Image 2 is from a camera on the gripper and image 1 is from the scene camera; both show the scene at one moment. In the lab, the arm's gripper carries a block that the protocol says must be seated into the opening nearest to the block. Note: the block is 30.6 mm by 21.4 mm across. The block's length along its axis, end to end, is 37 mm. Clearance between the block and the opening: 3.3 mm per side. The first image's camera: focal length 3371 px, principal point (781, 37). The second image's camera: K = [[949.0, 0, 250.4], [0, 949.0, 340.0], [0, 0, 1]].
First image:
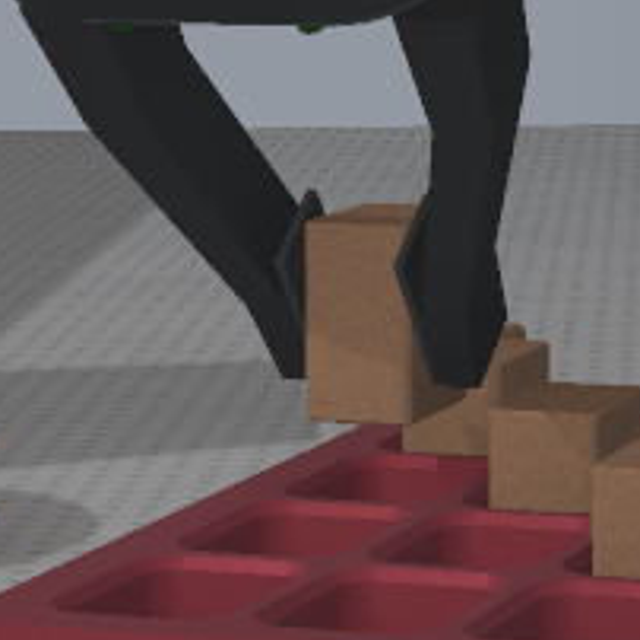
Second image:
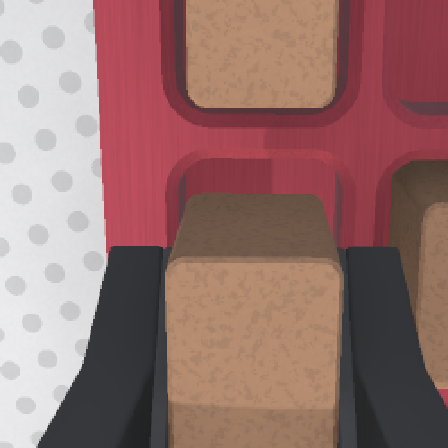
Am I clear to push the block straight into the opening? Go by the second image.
Yes. It's lined up and straight, so push it straight in.

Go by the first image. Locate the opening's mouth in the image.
(392, 477)

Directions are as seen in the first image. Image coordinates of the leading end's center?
(388, 409)

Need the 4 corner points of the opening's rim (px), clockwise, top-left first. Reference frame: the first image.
(282, 493), (362, 455), (497, 462), (424, 501)

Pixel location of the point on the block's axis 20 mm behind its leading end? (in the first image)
(387, 303)

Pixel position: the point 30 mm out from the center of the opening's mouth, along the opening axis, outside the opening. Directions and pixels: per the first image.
(389, 319)

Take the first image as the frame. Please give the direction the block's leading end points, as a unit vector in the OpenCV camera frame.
[0.00, 1.00, 0.08]

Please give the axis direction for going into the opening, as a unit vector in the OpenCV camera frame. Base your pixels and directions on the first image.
[0.01, 1.00, 0.07]

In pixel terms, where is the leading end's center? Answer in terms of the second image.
(254, 287)

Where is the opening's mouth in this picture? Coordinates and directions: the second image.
(259, 268)

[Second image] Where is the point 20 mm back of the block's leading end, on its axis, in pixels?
(254, 330)

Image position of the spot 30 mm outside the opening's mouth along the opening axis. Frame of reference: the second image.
(259, 328)

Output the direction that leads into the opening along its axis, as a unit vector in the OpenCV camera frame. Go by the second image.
[0.01, -0.36, 0.93]

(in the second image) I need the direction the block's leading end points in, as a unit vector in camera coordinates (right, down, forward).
[0.01, -0.36, 0.93]

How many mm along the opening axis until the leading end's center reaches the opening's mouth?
12.8 mm

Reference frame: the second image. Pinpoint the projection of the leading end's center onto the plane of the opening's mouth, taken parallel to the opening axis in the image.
(254, 264)

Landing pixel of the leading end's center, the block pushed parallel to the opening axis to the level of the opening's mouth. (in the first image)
(389, 476)

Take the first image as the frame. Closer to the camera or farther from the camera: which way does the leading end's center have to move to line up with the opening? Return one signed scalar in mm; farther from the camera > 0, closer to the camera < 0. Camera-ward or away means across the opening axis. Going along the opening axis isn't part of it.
-1.0

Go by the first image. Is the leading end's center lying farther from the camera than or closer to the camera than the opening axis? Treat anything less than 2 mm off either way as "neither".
neither

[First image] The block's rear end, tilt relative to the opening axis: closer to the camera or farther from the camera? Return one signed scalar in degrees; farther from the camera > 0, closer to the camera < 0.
0
